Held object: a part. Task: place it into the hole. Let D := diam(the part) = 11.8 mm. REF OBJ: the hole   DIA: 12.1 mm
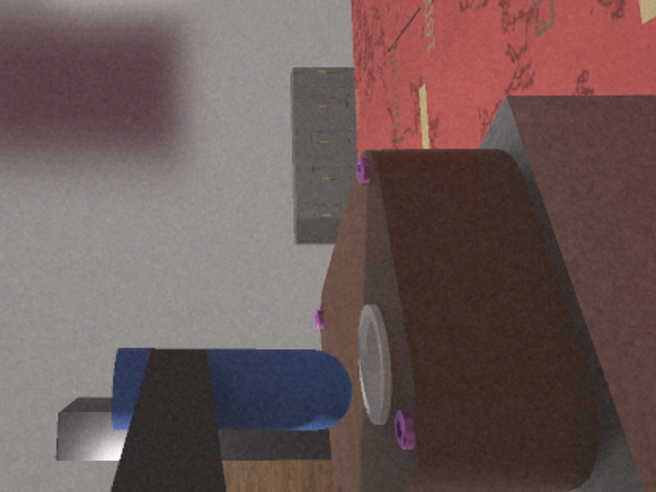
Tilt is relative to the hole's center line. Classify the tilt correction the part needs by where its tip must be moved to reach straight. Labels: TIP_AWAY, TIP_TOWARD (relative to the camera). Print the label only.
TIP_TOWARD

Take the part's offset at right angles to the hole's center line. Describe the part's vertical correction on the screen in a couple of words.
Move it up

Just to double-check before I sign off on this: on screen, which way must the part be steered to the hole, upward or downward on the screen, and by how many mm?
Upward, 3.8 mm

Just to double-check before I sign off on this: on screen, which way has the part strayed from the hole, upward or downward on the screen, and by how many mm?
Downward, 3.8 mm

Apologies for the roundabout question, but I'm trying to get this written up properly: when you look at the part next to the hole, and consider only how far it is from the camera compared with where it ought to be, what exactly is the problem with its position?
It's too far from the camera

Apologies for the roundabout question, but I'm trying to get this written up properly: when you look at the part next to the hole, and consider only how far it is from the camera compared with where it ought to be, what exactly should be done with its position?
Move it closer to the camera

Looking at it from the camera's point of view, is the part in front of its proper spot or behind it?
behind
